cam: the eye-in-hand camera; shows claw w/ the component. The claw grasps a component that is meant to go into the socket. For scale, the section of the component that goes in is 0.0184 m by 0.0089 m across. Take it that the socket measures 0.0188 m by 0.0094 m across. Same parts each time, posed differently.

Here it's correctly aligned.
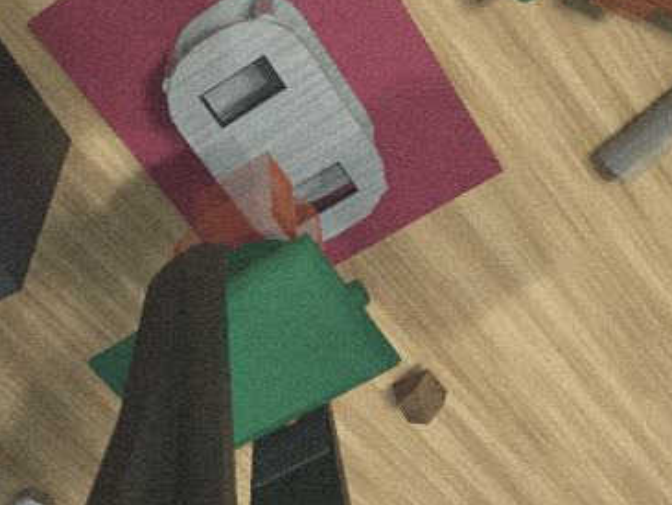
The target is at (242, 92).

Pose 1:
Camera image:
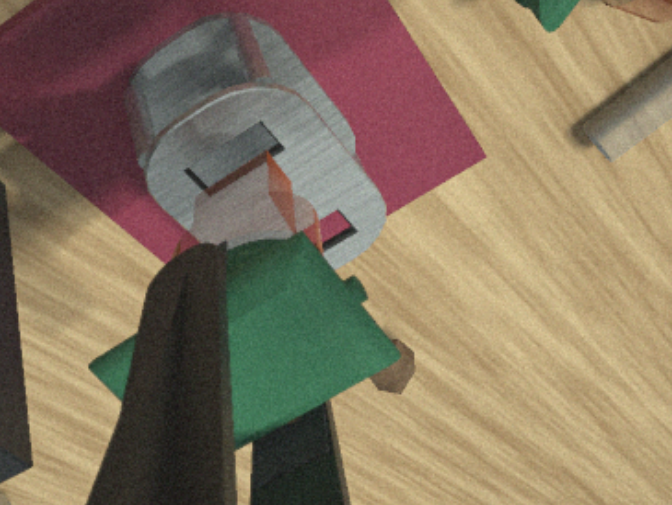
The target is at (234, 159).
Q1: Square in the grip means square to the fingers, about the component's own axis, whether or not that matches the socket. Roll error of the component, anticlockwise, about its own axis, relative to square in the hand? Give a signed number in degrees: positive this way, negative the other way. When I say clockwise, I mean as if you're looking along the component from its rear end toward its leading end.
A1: 2
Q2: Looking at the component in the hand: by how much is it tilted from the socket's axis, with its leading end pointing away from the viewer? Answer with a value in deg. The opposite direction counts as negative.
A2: 19
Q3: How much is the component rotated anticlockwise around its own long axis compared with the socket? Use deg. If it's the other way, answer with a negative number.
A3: 2
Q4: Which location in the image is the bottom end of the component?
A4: (243, 187)
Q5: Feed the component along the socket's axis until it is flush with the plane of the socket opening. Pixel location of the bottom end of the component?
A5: (234, 160)
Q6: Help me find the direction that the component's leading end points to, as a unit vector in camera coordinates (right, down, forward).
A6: [0.00, -0.52, 0.85]

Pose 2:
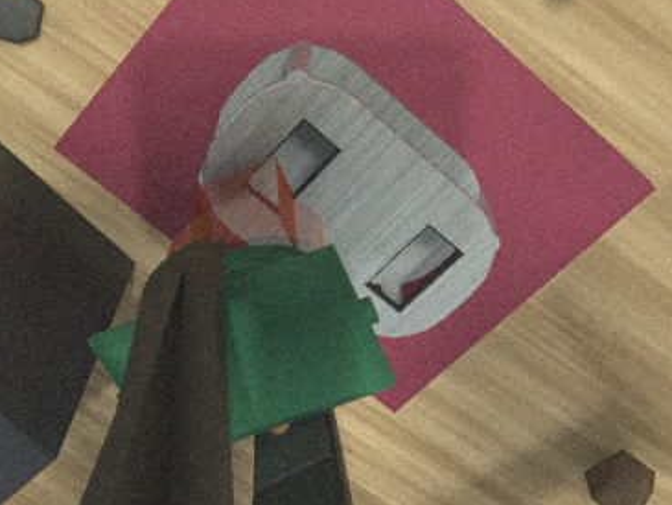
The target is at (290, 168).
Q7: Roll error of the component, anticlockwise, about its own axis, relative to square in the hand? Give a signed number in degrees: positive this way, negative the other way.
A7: -10
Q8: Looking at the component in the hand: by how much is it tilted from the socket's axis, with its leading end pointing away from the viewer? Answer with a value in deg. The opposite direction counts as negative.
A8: -3
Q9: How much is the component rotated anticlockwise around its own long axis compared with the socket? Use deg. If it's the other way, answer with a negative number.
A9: -26
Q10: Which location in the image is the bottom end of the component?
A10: (243, 188)
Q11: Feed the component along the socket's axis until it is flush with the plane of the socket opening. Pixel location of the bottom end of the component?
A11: (244, 182)
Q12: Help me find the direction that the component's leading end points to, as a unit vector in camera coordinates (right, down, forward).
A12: [0.00, -0.52, 0.85]

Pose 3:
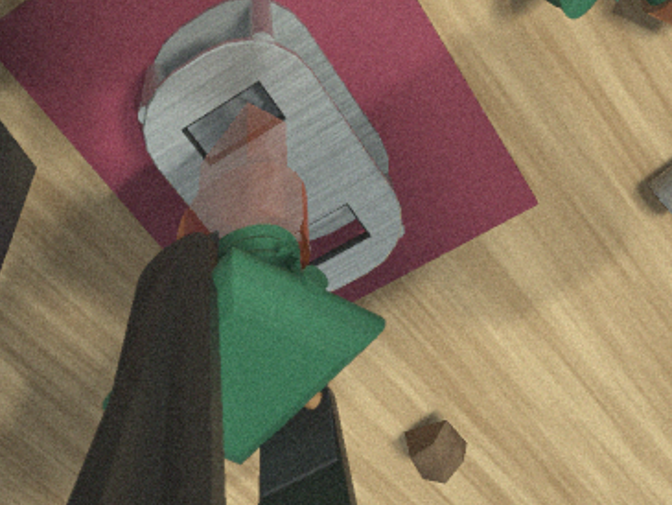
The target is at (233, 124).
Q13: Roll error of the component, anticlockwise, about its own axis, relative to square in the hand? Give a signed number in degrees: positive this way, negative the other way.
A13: 23
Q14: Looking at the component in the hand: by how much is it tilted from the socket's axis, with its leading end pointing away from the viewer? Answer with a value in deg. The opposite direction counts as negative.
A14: -9
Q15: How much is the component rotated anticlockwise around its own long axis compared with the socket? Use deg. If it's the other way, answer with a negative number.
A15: 24
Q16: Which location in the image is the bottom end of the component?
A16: (242, 142)
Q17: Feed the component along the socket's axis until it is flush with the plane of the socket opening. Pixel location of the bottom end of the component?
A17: (242, 118)
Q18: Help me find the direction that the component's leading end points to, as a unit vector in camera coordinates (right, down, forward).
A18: [0.01, -0.69, 0.73]

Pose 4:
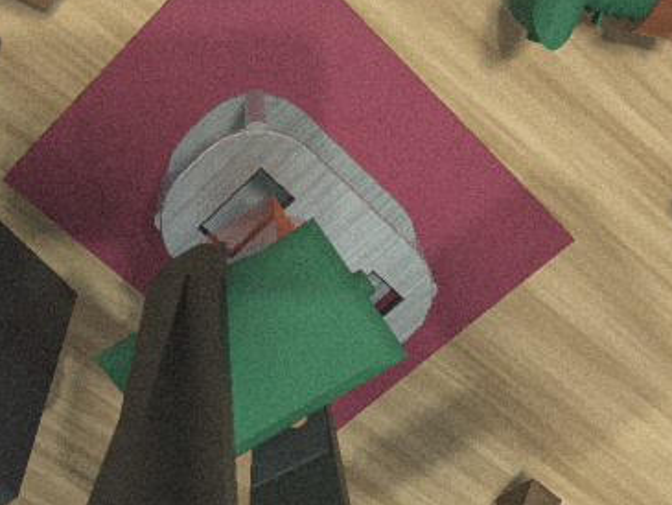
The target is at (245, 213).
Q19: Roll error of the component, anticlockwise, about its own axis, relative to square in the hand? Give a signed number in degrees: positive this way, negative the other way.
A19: 0
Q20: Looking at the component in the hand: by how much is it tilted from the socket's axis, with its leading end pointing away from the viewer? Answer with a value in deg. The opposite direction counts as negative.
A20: 6
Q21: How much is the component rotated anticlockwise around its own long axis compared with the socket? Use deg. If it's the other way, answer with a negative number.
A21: -11
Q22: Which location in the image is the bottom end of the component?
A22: (247, 231)
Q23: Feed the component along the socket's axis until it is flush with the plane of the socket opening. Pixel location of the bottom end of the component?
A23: (247, 220)
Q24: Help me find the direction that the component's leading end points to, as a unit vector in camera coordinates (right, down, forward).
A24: [0.00, -0.36, 0.93]

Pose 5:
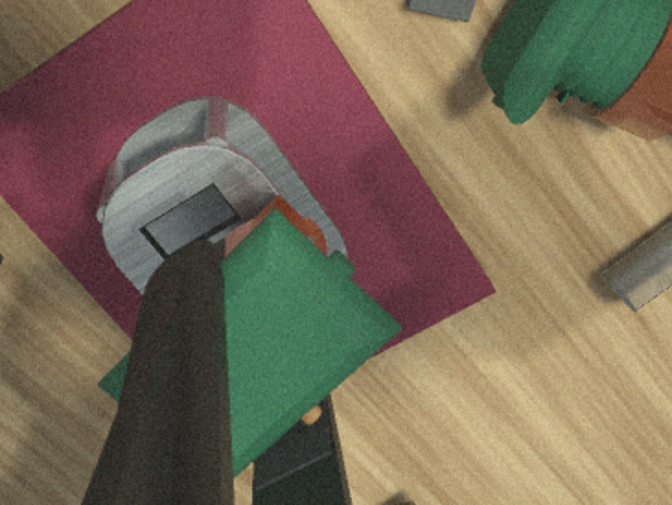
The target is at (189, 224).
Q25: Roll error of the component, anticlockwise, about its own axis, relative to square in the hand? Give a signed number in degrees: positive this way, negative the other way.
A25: 12
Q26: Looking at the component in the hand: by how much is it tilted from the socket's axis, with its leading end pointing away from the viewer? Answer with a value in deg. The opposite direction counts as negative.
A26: 11
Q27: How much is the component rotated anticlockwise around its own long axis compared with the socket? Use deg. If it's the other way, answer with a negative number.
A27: 13
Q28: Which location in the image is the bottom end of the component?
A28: (263, 236)
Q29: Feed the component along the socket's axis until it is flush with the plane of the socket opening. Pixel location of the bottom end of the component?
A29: (263, 226)
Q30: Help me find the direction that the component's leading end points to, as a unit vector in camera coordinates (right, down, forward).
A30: [0.07, -0.34, 0.94]

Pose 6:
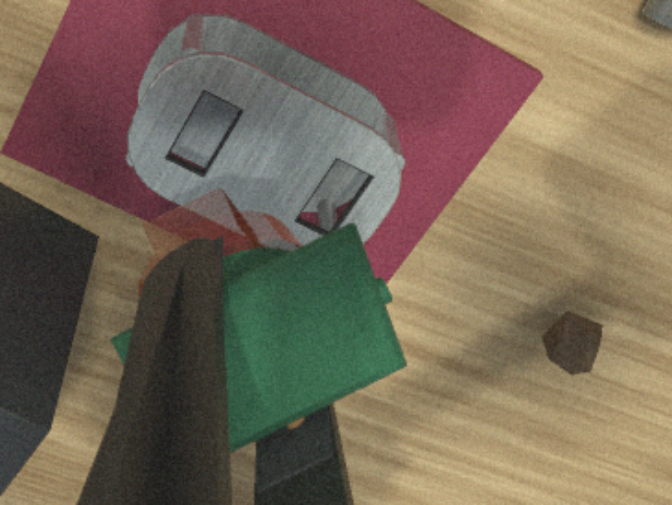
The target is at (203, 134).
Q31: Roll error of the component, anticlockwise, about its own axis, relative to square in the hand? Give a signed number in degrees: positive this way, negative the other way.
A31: -14
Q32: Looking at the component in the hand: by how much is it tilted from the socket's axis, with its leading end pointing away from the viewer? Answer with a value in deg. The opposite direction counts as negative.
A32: 12
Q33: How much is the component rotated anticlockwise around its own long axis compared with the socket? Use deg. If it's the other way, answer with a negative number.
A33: -41
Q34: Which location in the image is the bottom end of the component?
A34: (189, 223)
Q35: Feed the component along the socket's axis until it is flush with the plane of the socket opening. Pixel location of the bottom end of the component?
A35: (196, 157)
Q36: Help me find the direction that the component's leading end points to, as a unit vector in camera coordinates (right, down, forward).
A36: [-0.25, -0.38, 0.89]
